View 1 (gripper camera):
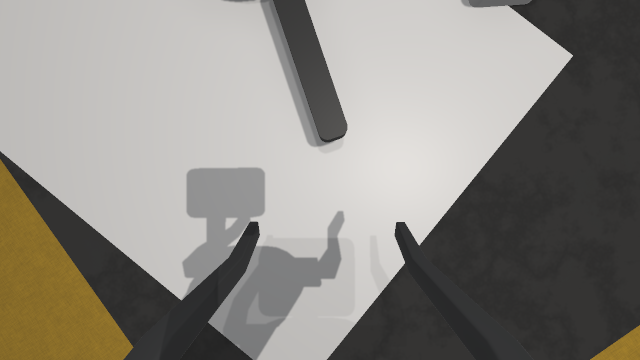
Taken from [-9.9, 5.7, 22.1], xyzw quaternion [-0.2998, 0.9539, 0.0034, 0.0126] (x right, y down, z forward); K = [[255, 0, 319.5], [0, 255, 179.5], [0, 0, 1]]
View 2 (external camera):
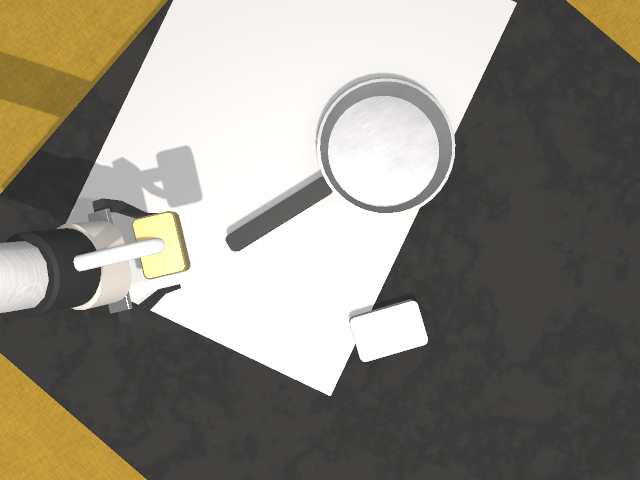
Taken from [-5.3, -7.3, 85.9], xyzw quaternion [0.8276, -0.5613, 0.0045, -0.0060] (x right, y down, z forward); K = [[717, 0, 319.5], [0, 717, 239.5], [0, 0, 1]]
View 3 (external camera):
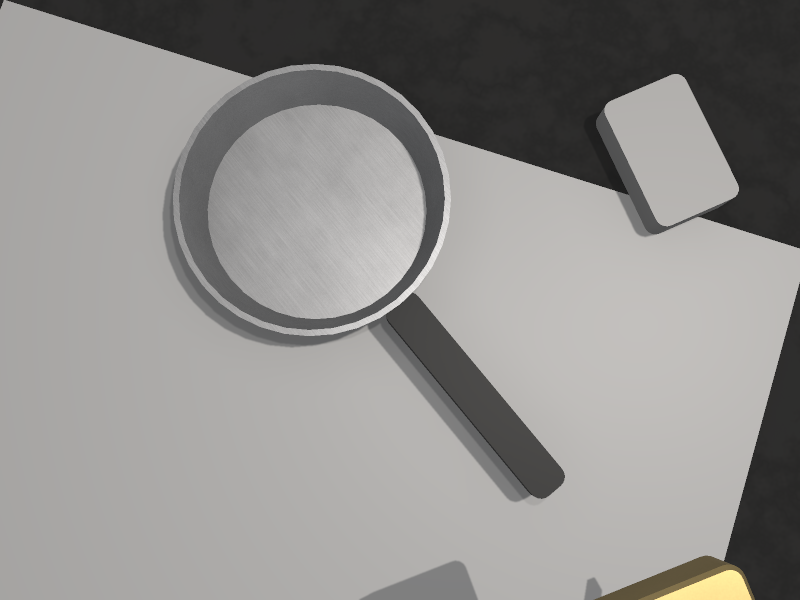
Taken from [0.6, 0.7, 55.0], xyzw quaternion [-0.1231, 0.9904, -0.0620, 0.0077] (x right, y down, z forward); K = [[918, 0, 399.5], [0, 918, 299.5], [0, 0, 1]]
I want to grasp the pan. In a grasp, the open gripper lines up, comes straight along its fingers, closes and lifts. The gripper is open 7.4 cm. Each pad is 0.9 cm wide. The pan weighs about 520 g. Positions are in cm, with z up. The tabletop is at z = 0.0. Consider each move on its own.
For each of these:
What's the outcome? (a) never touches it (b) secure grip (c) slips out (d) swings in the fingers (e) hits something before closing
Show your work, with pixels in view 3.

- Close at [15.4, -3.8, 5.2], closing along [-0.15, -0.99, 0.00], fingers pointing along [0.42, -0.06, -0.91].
Open fingertips: [131, 330] and [187, 208]
Their height above the table: 5.2 cm
Way in: clear.
Between the pads: nothing. They close 1.5 cm short of it.
Answer: a

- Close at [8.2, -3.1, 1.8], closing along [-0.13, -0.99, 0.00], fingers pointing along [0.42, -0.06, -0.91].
Open fingertips: [265, 378] and [314, 261]
Their height above the table: 1.8 cm
Way in: clear.
The fingers overlap it by 2.3 cm from their tips.
Width at the pads: 0.8 cm
Once gripped, the pads press on it about 15° from head-on.
Weight: about 520 g
Center of mass: [326, 220]
That's more twist than the pads can resist.
Answer: d
